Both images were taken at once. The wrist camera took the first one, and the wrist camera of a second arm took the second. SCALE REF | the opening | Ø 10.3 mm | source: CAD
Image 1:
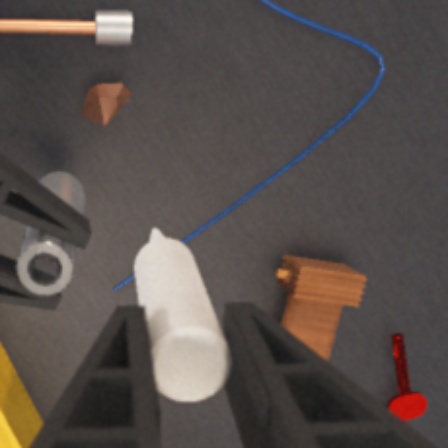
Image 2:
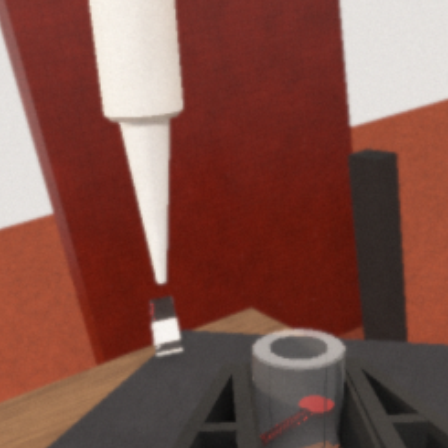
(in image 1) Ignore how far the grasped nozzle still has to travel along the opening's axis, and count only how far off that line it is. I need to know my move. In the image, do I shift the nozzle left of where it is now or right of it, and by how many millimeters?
Left of it, 31 mm
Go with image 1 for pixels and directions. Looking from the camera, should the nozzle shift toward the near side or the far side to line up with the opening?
Far side
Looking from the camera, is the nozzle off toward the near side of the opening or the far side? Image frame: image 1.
Near side
